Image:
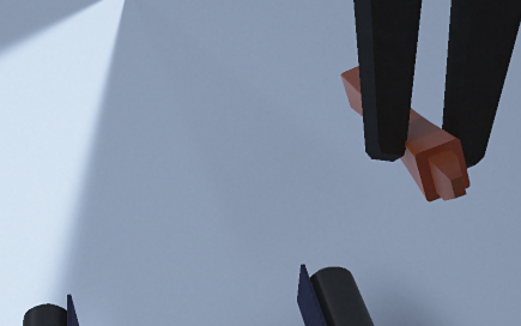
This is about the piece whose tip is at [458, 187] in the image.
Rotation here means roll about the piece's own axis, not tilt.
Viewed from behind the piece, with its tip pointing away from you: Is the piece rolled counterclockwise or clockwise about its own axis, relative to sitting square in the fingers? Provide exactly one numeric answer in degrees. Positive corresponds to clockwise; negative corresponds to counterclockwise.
31
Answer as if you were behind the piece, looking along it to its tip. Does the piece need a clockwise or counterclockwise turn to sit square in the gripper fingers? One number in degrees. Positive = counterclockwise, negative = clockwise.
31
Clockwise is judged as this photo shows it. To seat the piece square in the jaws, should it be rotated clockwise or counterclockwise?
Clockwise
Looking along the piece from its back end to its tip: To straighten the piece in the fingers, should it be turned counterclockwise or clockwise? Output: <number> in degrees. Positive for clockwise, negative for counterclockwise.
-31
